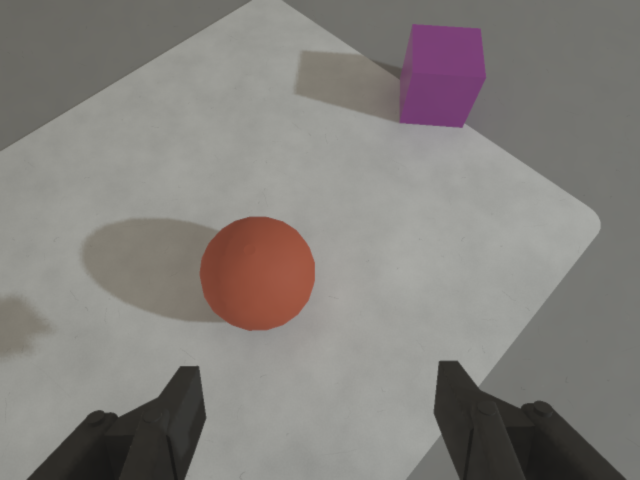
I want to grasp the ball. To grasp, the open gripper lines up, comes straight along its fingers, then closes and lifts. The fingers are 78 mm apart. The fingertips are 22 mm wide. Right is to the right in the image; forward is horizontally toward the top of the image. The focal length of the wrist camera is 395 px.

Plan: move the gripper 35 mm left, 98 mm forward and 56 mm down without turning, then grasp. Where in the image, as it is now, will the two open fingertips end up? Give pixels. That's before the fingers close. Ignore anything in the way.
(189, 215) and (326, 213)

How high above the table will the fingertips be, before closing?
76 mm

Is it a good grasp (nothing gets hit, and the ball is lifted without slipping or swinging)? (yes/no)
no

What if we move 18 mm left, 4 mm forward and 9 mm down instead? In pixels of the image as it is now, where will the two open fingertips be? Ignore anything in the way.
(161, 383) and (378, 378)

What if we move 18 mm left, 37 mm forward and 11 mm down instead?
(176, 295) and (370, 291)

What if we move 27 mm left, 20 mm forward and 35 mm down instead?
(167, 350) and (346, 347)

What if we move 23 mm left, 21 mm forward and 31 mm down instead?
(176, 345) and (358, 342)

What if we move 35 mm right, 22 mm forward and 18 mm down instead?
(309, 337) and (504, 333)

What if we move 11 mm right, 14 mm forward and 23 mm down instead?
(250, 359) and (444, 355)
